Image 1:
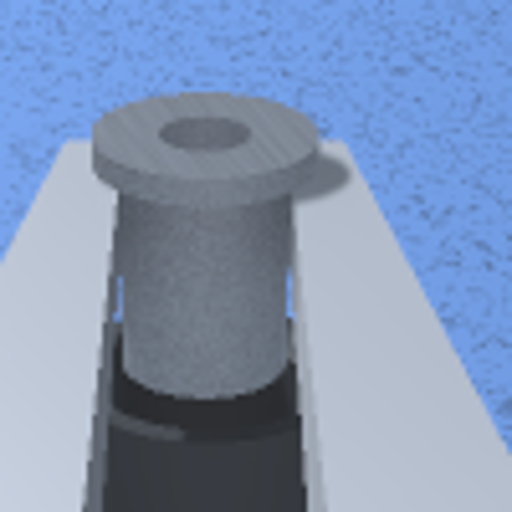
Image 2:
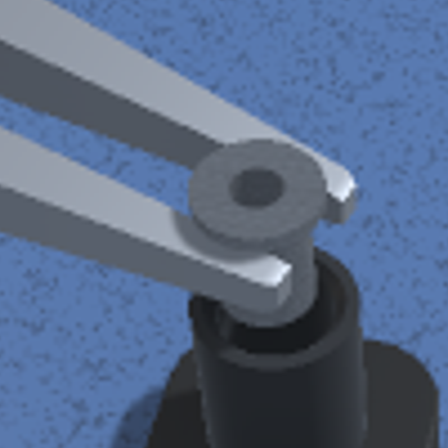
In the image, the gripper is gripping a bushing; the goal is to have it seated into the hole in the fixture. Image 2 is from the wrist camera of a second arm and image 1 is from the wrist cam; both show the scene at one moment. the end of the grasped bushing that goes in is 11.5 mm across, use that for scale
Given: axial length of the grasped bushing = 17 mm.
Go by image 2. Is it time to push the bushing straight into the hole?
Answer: Yes. It's lined up and straight, so push it straight in.
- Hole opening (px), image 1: x=209, y=370
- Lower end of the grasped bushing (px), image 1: x=204, y=358
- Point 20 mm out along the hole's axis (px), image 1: x=209, y=105
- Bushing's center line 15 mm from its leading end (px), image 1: x=205, y=159
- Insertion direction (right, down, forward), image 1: [0.00, 0.95, 0.31]
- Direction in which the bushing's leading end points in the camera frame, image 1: [-0.01, 0.95, 0.30]
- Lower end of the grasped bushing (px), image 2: x=267, y=289
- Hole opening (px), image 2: x=274, y=303
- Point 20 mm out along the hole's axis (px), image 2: x=262, y=182
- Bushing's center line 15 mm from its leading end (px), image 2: x=258, y=200
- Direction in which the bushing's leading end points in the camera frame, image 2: [0.00, 0.59, 0.81]
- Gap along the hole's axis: 1 mm
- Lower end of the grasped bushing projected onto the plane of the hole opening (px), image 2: x=268, y=298
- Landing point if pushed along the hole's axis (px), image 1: x=203, y=377
